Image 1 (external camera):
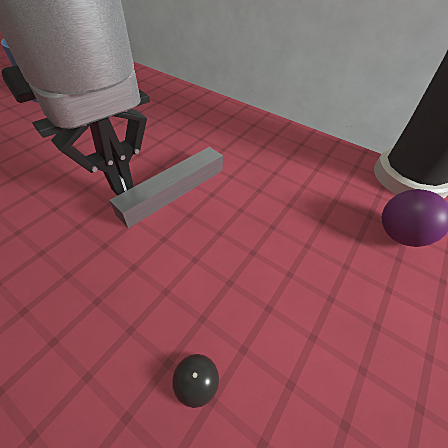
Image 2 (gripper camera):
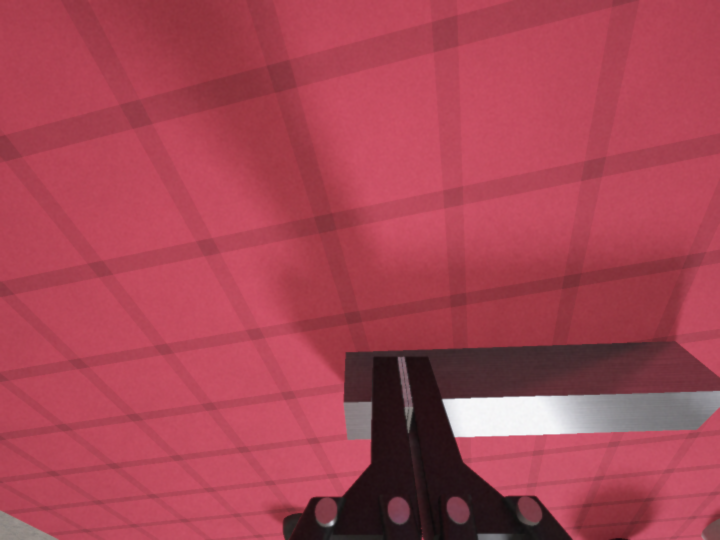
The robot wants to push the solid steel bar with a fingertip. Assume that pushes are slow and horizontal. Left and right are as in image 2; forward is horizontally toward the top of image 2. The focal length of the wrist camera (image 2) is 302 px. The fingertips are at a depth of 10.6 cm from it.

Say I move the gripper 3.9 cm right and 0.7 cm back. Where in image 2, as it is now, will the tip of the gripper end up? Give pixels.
[506, 383]

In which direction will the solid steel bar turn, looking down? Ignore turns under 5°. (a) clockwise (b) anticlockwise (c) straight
c

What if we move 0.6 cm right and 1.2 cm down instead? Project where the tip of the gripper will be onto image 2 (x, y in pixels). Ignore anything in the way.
[411, 346]

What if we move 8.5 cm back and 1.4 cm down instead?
[385, 454]

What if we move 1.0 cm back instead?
[397, 389]

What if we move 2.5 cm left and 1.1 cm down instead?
[330, 349]
